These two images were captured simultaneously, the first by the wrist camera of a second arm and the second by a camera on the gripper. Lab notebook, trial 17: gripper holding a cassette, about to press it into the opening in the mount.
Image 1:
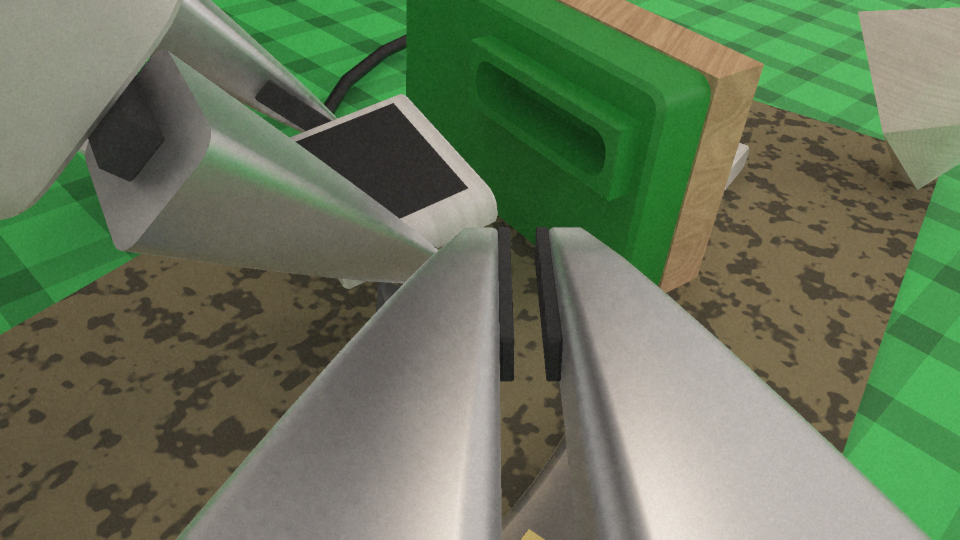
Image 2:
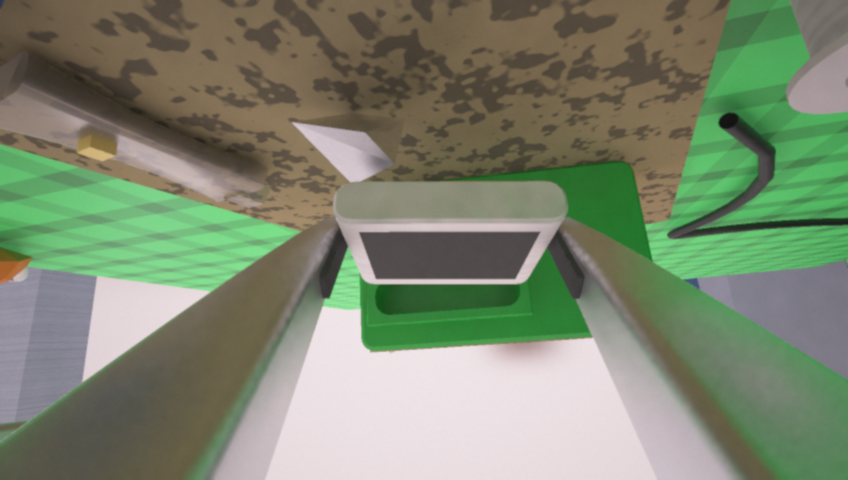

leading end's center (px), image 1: x=447, y=153
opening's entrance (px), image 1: x=535, y=115
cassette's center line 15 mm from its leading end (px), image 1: x=399, y=173
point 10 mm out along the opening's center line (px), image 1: x=508, y=123
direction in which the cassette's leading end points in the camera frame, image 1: [0.86, -0.42, 0.28]
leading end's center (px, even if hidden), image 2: x=444, y=267
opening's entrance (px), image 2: x=446, y=292
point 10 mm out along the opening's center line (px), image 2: x=444, y=289
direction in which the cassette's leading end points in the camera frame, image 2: [0.02, 0.44, 0.90]
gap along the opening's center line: 29.8 mm
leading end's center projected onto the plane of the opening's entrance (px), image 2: x=450, y=280
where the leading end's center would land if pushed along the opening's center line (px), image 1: x=529, y=127

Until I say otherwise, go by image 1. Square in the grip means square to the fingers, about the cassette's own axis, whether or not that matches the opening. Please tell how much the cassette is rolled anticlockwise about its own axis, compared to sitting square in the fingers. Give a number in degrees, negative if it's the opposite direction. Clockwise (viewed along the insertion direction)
0

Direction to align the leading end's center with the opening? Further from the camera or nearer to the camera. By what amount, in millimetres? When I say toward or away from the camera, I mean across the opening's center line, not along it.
4.5 mm nearer

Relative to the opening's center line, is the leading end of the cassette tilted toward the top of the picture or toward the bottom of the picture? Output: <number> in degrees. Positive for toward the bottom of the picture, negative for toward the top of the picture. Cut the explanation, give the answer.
-5

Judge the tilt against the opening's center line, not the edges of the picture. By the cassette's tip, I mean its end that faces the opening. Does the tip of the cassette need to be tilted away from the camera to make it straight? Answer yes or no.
yes

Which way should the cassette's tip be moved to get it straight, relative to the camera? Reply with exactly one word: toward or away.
away

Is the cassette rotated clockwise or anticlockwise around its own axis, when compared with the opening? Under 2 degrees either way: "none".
clockwise

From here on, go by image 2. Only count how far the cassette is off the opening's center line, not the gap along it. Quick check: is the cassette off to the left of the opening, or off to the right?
It's off to the right.
